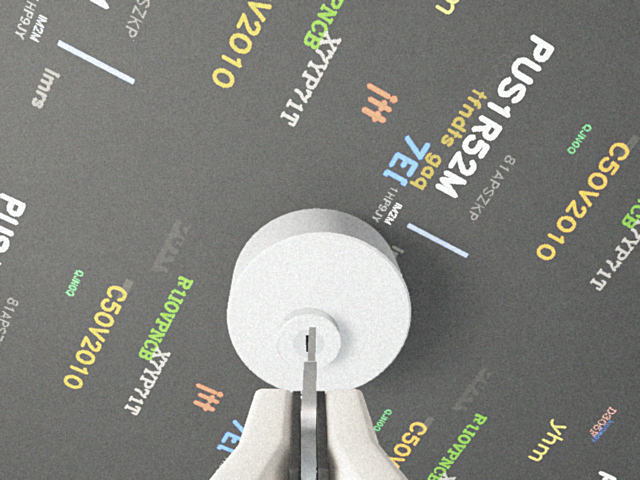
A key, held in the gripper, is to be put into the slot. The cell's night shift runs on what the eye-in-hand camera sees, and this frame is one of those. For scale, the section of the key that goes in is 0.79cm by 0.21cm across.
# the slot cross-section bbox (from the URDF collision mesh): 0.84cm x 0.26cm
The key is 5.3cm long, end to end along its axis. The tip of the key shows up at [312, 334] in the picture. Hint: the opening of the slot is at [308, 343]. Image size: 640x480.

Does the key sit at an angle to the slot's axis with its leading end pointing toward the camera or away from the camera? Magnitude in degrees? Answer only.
0 degrees
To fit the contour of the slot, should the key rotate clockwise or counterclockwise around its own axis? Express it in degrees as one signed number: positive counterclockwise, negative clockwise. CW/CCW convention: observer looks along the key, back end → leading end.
2
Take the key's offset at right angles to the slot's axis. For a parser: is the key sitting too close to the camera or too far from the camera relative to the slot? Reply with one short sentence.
It is too close to the camera.
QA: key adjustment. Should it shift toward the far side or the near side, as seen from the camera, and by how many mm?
Far side, 54 mm
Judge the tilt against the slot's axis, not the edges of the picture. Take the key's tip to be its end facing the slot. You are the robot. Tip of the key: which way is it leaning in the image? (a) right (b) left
a
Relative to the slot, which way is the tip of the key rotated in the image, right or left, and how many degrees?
Right, 3 degrees
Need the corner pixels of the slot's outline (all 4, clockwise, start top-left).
[305, 335], [311, 334], [311, 351], [306, 352]
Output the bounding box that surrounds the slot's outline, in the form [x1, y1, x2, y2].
[305, 334, 311, 352]
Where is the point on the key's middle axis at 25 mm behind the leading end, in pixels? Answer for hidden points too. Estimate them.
[311, 385]
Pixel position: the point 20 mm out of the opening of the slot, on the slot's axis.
[310, 369]
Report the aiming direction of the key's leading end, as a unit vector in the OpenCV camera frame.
[0.02, -0.36, 0.93]
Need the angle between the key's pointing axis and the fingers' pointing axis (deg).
1 degree
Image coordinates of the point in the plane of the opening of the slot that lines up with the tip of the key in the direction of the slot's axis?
[304, 227]
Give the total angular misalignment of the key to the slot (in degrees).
3 degrees
